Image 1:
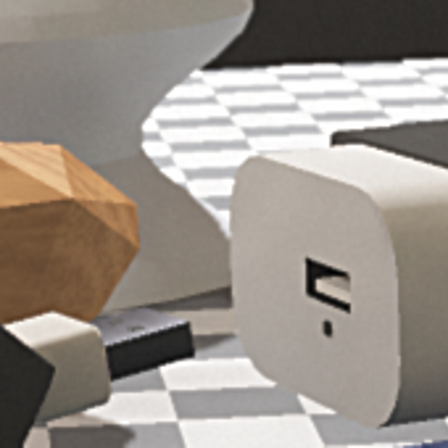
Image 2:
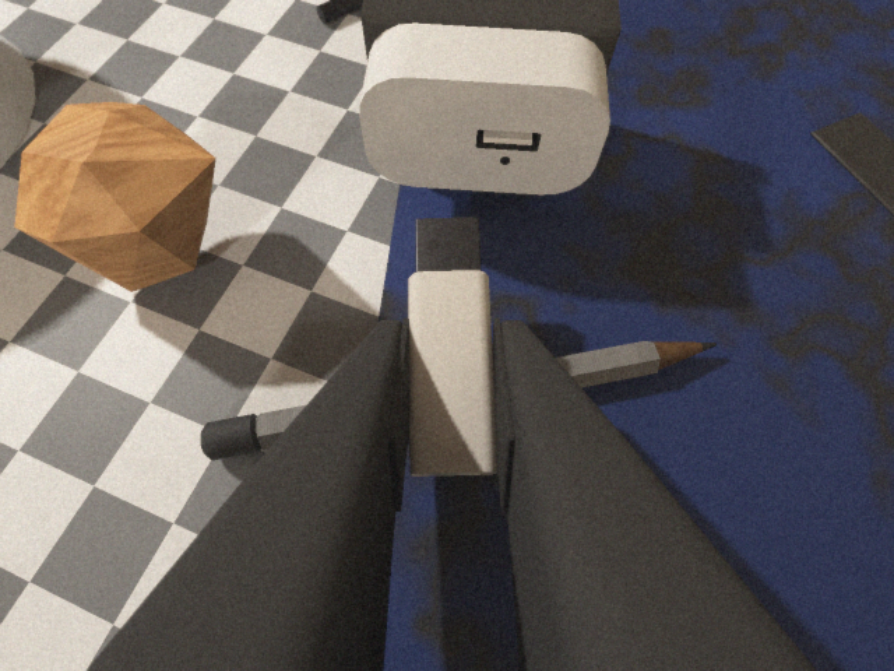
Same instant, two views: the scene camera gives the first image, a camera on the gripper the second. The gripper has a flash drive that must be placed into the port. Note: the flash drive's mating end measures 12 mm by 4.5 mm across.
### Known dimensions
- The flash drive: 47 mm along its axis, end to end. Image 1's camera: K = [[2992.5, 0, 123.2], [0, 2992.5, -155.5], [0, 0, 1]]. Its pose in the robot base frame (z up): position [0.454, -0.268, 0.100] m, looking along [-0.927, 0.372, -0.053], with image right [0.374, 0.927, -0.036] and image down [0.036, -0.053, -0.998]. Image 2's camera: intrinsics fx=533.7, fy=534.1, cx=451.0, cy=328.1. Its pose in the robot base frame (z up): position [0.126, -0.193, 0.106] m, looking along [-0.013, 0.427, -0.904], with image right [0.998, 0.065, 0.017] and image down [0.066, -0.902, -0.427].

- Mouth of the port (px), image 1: (327, 284)
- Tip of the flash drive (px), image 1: (170, 331)
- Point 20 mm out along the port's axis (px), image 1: (173, 303)
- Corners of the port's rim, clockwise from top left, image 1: (304, 256), (349, 273), (351, 314), (306, 295)
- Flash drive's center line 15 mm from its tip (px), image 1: (60, 363)
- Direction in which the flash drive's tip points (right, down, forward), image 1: [0.88, -0.18, 0.45]
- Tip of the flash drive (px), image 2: (447, 223)
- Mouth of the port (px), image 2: (507, 140)
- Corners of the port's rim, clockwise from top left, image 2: (477, 129), (541, 133), (537, 151), (475, 147)
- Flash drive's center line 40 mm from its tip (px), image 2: (452, 434)
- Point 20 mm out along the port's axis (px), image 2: (505, 225)
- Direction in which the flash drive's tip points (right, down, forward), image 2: [-0.03, -0.95, 0.31]
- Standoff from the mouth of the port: 16.1 mm
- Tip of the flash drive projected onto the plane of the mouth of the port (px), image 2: (452, 158)
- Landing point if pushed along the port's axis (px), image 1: (291, 316)

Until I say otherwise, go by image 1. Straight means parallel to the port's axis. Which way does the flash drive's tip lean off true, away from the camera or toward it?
Away

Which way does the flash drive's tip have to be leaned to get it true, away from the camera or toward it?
Toward

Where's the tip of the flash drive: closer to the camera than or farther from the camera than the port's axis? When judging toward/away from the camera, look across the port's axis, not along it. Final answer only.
Farther

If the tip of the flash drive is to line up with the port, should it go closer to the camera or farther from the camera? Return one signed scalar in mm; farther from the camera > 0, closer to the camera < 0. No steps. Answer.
-11.7

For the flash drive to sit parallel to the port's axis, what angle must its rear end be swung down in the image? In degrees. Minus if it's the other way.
-8.2
